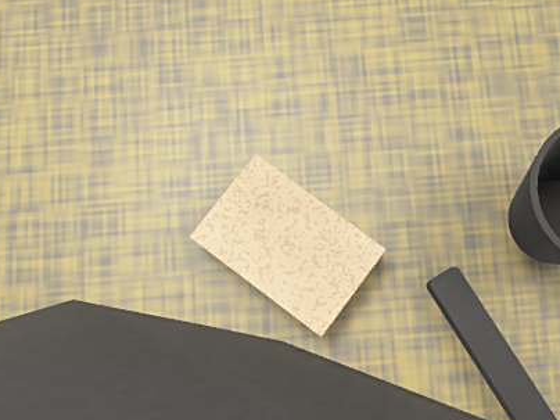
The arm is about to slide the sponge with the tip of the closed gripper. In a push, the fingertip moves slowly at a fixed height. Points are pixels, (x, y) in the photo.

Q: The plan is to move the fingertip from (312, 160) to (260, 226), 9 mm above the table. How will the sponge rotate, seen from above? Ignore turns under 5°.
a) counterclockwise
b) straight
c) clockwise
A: a
